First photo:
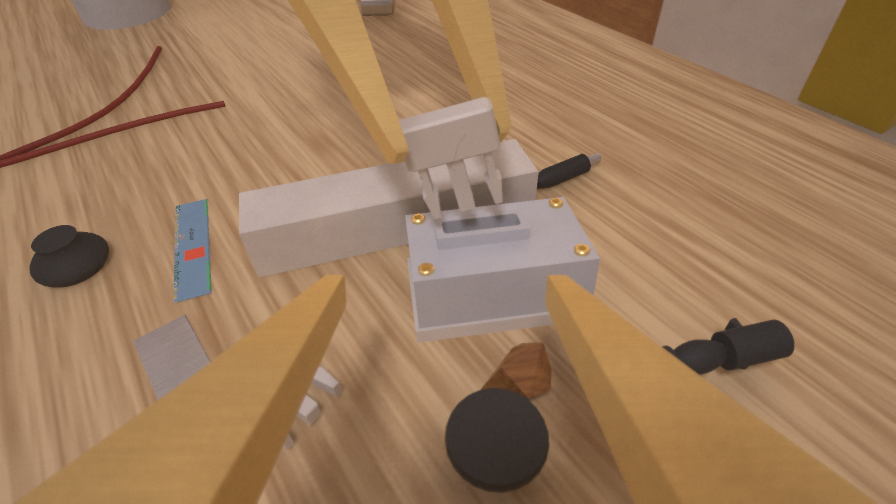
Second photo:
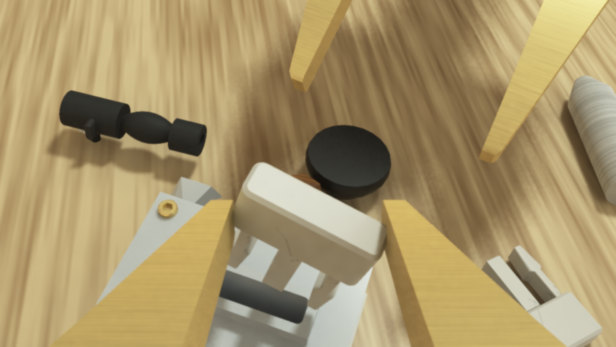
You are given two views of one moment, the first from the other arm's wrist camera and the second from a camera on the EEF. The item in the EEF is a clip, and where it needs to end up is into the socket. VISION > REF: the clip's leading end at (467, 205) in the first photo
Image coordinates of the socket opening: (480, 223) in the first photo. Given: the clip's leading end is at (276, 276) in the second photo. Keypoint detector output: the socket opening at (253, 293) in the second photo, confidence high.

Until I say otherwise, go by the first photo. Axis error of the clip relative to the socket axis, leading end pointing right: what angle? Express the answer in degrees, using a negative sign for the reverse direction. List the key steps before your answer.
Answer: Leading end at (467, 205)
30 mm back along its center line: (449, 140)
If it were straight, that would be at (465, 135)
The difference has a component of 16.1 px left
At about 2.77 px/mm, that's 16.1 / 2.77 = 5.8 mm
Its rear end leans asin(5.8 / 30) = 11° that way, so its leading end points right
=> 11
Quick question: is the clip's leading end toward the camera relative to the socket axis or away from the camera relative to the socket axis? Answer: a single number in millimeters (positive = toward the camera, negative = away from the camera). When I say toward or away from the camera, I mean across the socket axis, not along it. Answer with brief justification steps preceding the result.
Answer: The first photo: leading end at (467, 205), socket at (480, 223)
The second photo: leading end at (276, 276), socket at (253, 293)
Let g be the gap along the axis, d the offset away from the first photo's camera, and s the offset to the right in the first photo
s ≈ -5.4 mm
In the first photo it looks 7.2 mm out along the axis: 0.82 g + 0.58 d + 0.01 s = 7.2
In the second photo it looks 4.7 mm out along the axis: 0.4 g - 0.79 d + 0.46 s = 4.7
Solving: g = 11.2 mm, d = -3.4 mm
=> 3.4
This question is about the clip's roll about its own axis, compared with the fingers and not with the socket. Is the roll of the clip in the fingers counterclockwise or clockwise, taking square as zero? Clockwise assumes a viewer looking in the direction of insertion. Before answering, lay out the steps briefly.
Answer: Across its leading end, its midline runs from (433, 213) to (501, 196)
Square in the fingers, that would run from (436, 221) to (496, 190)
So it's rolled about 23° clockwise
=> Clockwise
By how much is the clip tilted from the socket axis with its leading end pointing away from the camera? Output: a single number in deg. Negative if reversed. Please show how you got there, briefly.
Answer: Leading end at (467, 205)
30 mm back along its center line: (449, 140)
If it were straight, that would be at (465, 135)
The difference has a component of 2.1 px toward the camera
At about 1.24 px/mm, that's 2.1 / 1.24 = 1.7 mm
Its rear end leans asin(1.7 / 30) = 3° that way, so its leading end points away from the camera
=> 3
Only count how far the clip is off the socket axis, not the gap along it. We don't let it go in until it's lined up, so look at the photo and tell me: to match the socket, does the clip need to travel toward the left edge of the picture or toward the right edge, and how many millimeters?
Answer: Toward the right edge, 5.4 mm
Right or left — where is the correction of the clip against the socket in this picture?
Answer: Right
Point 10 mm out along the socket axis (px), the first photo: (480, 203)
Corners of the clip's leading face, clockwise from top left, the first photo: (433, 208), (500, 191), (502, 202), (434, 219)
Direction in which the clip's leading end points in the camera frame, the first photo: [0.24, 0.73, 0.64]
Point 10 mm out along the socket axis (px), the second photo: (253, 279)
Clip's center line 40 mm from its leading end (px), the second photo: (317, 209)
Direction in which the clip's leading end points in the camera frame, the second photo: [-0.27, 0.51, 0.82]
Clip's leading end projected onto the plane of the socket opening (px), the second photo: (275, 292)
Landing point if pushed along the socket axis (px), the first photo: (467, 228)
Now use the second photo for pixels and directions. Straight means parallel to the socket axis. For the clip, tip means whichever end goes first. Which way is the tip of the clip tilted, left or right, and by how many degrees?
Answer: Left, 11 degrees
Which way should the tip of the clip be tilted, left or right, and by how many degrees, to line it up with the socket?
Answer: Right, 11 degrees
